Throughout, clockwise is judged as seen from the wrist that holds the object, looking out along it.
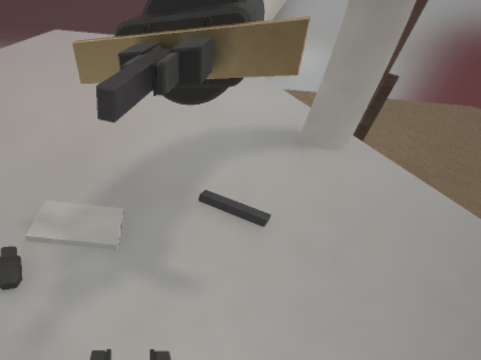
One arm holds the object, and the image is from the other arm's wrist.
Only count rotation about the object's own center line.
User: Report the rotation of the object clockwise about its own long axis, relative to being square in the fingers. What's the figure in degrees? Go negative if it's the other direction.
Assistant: -10
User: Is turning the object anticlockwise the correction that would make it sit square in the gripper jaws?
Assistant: No
